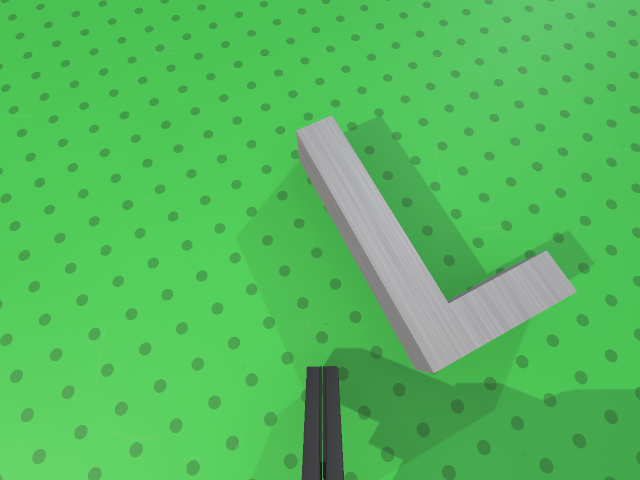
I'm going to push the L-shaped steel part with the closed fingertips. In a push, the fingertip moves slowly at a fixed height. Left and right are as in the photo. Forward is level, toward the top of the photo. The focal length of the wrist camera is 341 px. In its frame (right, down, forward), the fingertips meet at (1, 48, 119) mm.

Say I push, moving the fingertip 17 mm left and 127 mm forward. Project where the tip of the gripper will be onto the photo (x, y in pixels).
(284, 83)

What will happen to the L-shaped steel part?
It slides along with almost no turn.
